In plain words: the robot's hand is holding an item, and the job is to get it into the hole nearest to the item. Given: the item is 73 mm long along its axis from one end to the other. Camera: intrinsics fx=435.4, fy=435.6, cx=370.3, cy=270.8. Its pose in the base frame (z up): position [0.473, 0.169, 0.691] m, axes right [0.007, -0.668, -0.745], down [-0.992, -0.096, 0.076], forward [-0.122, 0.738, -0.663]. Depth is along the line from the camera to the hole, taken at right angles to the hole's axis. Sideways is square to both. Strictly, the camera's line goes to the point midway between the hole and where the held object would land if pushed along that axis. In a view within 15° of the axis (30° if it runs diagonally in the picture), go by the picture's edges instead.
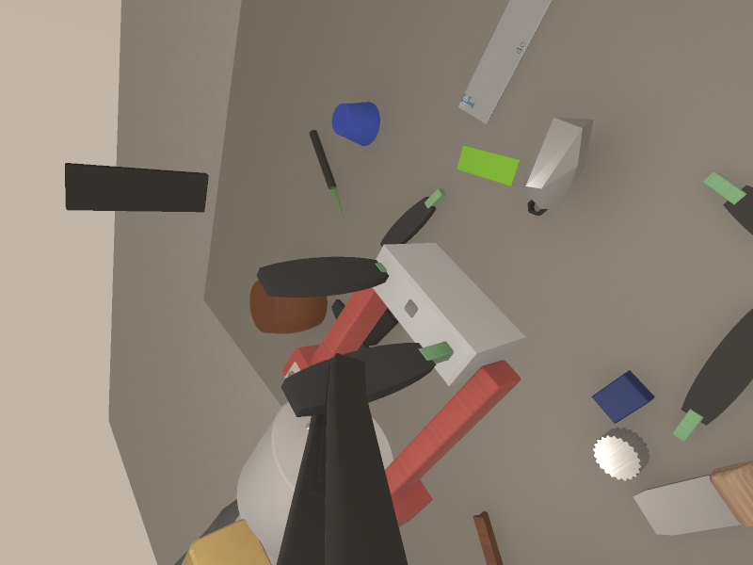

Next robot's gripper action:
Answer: It's lined up and straight, so guide it straight in.
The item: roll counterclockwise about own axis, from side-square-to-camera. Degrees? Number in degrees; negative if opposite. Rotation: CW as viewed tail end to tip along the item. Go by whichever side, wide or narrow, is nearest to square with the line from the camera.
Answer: 27
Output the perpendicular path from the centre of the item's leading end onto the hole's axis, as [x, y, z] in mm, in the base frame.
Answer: [0.0, 0.0, 0.0]
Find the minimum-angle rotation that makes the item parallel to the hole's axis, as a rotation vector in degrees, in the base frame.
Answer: [0, 0, 0]
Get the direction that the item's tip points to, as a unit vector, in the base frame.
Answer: [-0.01, 0.01, -1.00]
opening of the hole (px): x=445, y=351
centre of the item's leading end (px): x=445, y=351
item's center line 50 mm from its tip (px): x=351, y=379
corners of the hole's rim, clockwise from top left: x=444, y=339, x=454, y=352, x=446, y=362, x=436, y=350
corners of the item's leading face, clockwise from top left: x=444, y=340, x=453, y=352, x=446, y=361, x=437, y=350
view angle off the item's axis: 40°
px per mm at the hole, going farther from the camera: 1.9
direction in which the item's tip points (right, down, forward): [0.74, -0.07, 0.67]
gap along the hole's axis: 0.000 m
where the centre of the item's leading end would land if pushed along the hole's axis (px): x=445, y=351
